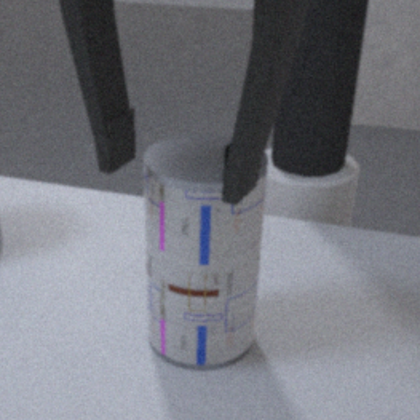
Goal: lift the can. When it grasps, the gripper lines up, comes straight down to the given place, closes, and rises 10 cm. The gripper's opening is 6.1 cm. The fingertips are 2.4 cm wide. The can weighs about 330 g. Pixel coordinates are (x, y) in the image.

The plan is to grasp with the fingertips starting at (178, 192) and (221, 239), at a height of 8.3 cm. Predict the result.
A finger hits the can on the way in.
